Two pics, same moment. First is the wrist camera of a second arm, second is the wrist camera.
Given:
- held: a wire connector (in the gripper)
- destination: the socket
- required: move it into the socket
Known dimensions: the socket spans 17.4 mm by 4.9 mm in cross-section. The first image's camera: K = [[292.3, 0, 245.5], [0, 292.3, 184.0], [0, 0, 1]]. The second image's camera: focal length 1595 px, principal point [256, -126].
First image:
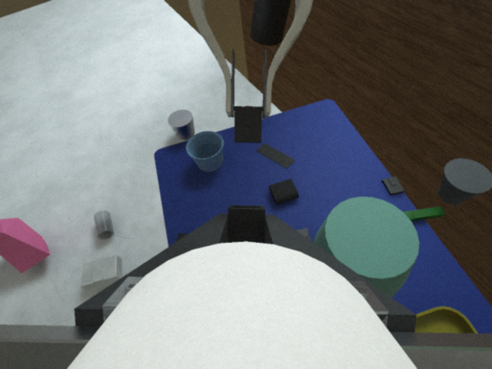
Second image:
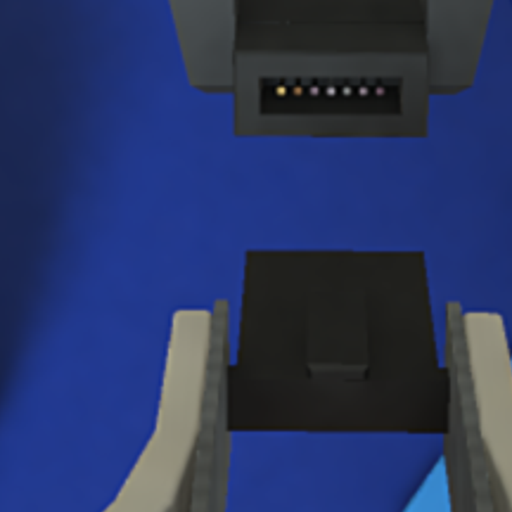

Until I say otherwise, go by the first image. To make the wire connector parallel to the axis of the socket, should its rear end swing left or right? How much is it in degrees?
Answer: 0°

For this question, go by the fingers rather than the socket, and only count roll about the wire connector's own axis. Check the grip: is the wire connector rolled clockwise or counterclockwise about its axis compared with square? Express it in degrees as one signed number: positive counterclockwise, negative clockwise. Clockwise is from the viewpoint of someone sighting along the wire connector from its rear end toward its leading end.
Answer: 0

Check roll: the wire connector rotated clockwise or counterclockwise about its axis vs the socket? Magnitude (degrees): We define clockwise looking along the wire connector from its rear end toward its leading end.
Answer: 0°

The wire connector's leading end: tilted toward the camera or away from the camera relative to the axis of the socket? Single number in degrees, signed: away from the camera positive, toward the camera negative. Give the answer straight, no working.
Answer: 0
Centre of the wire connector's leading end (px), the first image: [247, 142]
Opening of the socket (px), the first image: [246, 206]
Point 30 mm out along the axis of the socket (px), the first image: [247, 160]
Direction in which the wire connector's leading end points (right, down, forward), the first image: [-0.02, 0.99, 0.10]
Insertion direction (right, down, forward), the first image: [-0.02, 0.99, 0.10]
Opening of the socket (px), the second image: [330, 95]
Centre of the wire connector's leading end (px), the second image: [334, 269]
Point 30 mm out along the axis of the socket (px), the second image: [333, 213]
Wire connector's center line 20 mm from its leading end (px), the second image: [337, 390]
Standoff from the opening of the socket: 41 mm
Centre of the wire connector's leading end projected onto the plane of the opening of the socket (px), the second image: [330, 95]
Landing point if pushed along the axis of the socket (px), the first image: [246, 206]

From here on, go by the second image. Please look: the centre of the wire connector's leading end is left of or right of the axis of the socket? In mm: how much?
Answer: 0 mm
